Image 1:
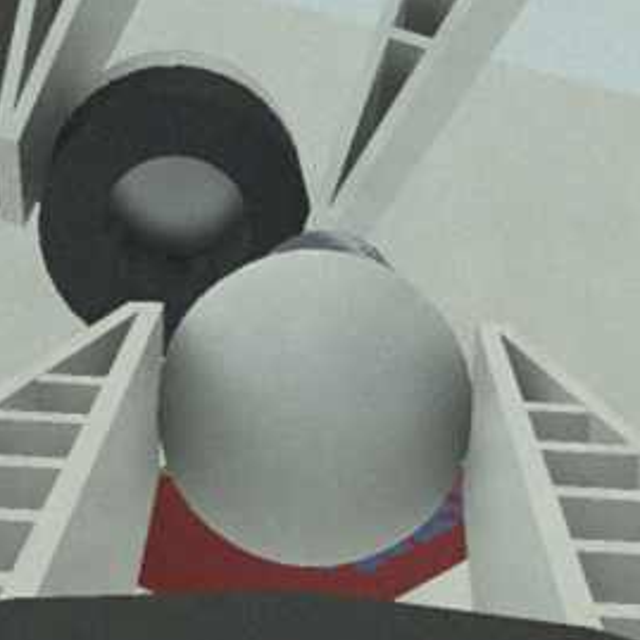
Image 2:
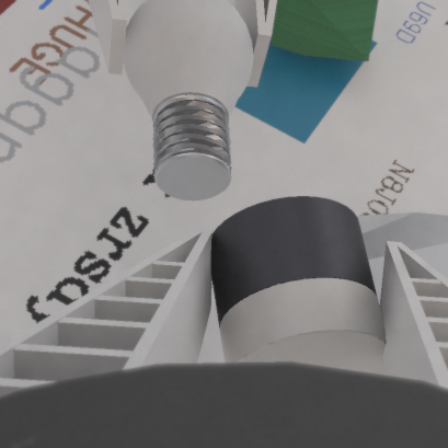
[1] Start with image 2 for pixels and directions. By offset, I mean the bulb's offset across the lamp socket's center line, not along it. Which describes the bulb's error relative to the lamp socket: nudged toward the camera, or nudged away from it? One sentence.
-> It's nudged toward the camera.
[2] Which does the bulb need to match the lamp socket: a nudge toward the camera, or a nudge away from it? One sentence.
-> It needs a nudge away from the camera.
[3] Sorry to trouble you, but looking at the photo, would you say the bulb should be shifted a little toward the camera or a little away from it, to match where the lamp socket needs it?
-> away
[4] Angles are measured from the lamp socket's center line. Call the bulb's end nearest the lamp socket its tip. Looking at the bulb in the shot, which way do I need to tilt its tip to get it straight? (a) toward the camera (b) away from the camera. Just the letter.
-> b
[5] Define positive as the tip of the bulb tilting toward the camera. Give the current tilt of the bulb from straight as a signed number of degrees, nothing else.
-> 2
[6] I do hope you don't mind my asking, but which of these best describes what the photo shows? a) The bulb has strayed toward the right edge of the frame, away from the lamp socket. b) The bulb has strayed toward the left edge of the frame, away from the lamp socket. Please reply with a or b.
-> b
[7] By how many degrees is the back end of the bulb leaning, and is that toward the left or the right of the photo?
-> 5°, toward the right.
